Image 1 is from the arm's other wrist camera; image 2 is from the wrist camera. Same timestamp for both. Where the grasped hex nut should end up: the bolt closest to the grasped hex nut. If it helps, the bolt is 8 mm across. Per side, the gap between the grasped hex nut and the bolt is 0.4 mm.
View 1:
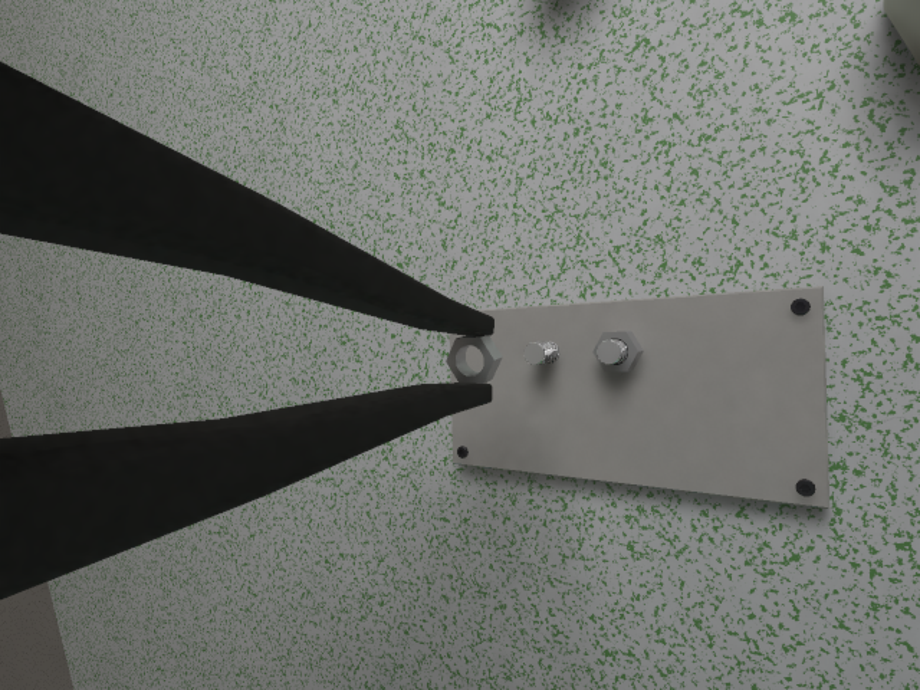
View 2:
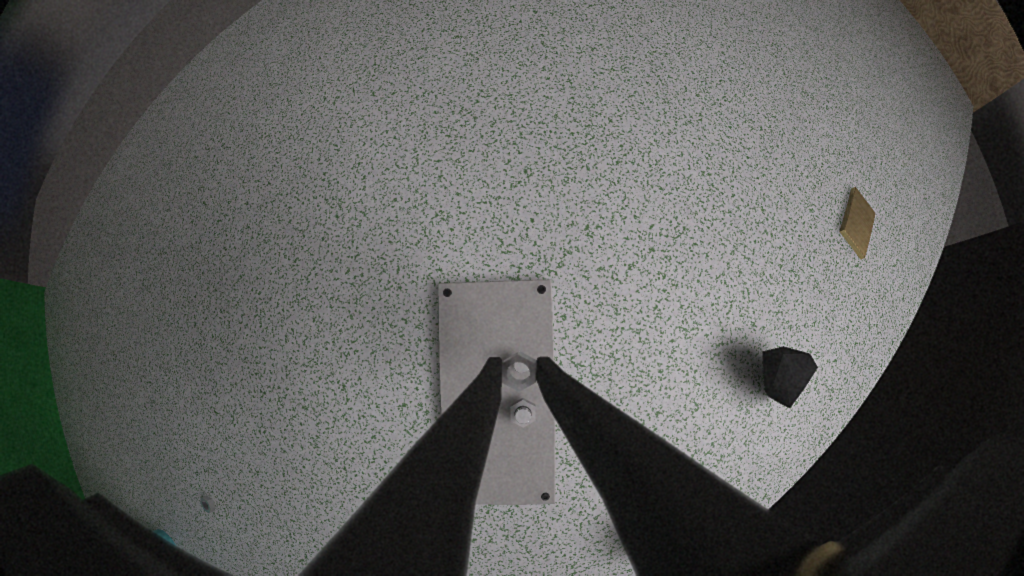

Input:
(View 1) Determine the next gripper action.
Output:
Tilt the grasped hex nut's back end 6 degrees up in the image and 8 degrees away from the camera, pivoting on its leading end. Shift the grasped hex nut 1.3 mm toward the camera. Then slide it straight on.
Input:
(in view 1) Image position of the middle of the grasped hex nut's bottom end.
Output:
(479, 357)
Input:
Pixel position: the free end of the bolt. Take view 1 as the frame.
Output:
(533, 353)
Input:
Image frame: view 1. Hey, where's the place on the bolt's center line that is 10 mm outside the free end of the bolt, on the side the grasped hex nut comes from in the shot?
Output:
(520, 354)
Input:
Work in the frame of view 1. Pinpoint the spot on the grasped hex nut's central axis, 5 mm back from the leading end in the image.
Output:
(472, 359)
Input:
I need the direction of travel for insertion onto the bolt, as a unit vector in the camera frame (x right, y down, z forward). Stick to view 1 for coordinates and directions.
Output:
[0.55, -0.02, 0.83]
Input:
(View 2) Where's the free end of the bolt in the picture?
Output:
(521, 365)
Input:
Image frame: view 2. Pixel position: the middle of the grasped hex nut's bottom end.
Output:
(520, 369)
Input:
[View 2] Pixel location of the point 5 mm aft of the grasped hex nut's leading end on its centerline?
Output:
(518, 372)
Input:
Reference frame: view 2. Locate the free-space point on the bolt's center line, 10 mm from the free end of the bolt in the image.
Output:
(521, 367)
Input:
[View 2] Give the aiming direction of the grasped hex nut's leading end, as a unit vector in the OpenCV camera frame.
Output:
[0.16, -0.02, 0.99]
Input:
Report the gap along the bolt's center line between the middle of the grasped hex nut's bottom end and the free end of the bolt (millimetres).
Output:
33.1 mm
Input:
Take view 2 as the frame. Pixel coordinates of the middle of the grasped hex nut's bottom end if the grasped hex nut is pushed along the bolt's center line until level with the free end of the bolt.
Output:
(521, 362)
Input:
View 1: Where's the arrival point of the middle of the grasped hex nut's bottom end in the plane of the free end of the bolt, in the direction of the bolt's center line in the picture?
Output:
(530, 353)
